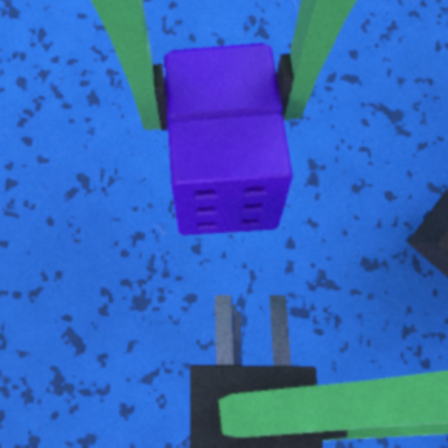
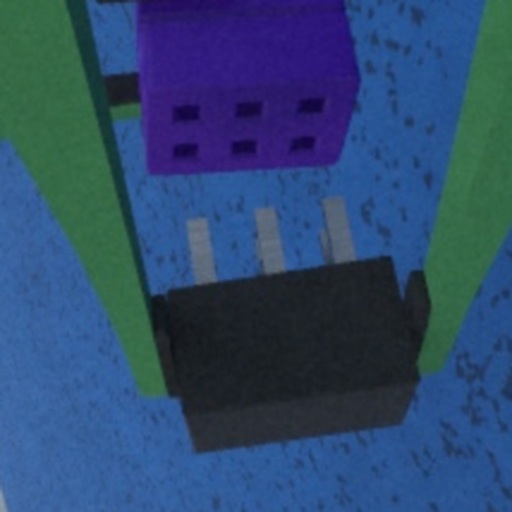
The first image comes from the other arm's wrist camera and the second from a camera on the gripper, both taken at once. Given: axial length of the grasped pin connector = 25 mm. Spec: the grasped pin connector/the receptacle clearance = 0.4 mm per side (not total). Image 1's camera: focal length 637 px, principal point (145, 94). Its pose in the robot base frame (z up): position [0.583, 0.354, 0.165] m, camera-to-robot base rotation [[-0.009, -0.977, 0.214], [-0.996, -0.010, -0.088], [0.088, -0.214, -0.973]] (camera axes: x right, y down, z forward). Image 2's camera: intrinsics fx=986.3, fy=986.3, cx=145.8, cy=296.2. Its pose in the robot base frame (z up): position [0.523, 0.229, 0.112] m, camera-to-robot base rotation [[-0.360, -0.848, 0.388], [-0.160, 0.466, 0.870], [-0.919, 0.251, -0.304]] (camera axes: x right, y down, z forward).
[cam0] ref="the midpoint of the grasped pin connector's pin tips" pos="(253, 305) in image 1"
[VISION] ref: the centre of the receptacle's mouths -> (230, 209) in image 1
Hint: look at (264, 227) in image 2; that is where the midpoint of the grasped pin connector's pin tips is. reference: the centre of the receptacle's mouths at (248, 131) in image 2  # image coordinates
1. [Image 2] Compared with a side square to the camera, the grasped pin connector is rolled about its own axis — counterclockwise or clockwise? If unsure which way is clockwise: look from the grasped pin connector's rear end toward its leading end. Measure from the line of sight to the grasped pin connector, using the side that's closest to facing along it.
Clockwise

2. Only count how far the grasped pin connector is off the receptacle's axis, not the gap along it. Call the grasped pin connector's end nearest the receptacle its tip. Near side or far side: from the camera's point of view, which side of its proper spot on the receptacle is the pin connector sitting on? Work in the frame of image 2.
Near side

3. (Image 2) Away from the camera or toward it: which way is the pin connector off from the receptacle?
toward

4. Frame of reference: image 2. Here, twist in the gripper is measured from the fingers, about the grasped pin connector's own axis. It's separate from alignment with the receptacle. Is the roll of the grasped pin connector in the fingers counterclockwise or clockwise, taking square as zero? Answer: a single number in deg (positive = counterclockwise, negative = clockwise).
+1

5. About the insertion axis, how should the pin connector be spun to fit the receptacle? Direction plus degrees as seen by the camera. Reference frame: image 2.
CW 7°

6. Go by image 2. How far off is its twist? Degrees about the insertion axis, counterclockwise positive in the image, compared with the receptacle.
+7

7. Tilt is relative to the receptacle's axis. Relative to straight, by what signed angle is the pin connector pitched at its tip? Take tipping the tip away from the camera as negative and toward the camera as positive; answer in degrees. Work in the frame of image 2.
+4°

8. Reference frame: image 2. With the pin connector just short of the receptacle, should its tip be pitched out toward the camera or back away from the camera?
Back away from the camera

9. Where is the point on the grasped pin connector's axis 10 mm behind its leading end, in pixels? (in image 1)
(256, 373)

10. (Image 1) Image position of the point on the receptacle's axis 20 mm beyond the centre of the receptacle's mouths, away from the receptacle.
(243, 330)

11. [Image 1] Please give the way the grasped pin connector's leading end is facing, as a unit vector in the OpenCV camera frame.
[0.03, -0.89, 0.45]

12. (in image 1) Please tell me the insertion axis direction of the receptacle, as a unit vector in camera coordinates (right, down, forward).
[-0.04, -0.87, 0.50]

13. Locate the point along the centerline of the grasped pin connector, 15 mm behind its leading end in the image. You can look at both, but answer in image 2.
(285, 342)

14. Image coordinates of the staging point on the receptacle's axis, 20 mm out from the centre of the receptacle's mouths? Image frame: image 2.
(266, 263)

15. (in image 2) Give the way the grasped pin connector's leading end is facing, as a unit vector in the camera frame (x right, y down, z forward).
[-0.11, -0.91, 0.40]

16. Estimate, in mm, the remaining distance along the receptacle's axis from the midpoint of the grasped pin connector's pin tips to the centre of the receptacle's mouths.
16 mm

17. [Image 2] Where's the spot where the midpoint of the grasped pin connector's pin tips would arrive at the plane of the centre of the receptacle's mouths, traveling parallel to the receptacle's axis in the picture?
(249, 121)

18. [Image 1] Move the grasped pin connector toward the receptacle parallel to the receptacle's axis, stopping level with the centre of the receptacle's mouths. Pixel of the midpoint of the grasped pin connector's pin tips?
(242, 208)
